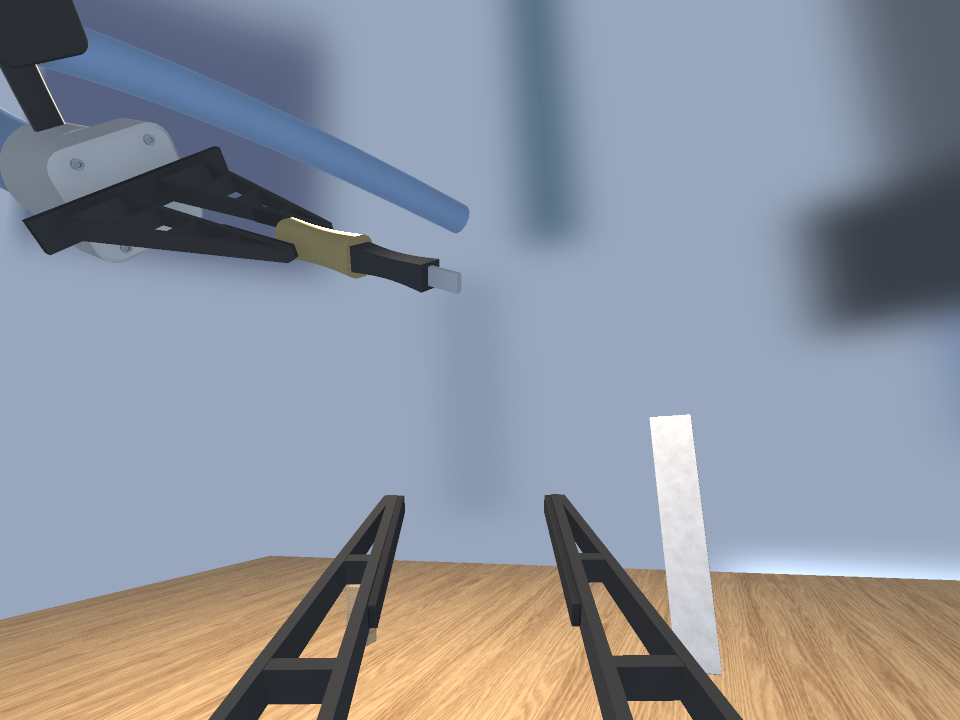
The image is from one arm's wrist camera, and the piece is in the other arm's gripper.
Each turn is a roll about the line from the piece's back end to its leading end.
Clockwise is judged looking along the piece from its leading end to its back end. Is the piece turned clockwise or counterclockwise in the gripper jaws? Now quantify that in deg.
15 deg clockwise

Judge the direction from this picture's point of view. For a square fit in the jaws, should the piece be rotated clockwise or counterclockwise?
Counterclockwise

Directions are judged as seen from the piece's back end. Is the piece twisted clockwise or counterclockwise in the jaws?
Counterclockwise

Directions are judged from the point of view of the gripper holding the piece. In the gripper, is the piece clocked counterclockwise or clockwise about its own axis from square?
Counterclockwise
